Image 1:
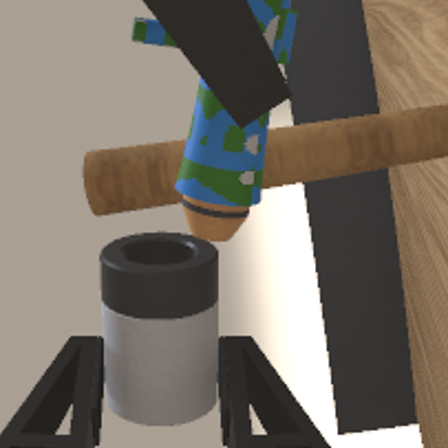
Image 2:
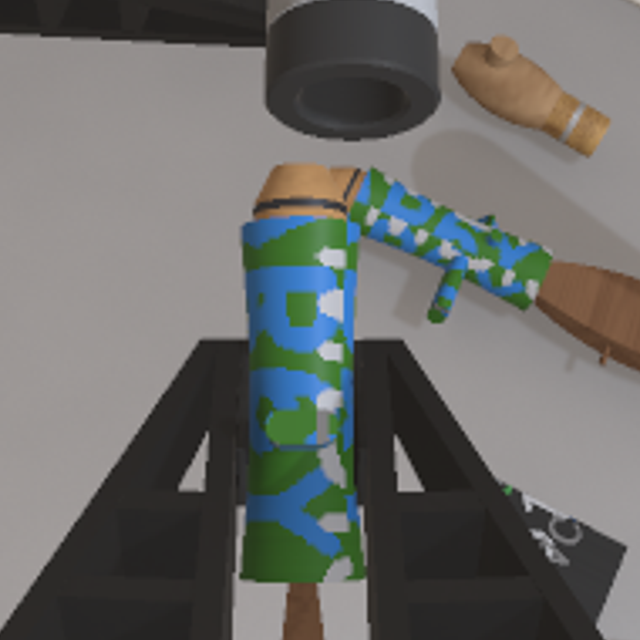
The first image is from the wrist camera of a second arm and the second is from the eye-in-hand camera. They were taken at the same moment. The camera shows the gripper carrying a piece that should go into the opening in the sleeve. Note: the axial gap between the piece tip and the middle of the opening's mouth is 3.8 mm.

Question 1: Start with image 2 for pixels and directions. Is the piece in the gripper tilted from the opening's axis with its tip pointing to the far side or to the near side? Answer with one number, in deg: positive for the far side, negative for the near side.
-10
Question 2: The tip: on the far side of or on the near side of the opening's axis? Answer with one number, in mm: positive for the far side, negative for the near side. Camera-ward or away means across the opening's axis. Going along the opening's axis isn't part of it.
6.6
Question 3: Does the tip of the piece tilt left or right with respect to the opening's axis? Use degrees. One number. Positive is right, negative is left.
-1
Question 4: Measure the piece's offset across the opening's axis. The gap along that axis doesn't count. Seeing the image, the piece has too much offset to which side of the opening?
The left
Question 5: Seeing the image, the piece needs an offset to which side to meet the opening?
The right
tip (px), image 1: (210, 235)
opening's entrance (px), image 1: (159, 250)
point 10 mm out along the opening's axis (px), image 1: (158, 182)
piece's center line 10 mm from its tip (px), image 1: (223, 163)
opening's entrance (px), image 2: (352, 104)
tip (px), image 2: (299, 169)
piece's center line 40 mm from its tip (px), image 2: (302, 586)
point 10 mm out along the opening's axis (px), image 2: (352, 202)
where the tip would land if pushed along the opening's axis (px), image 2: (300, 134)
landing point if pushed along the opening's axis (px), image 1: (210, 261)
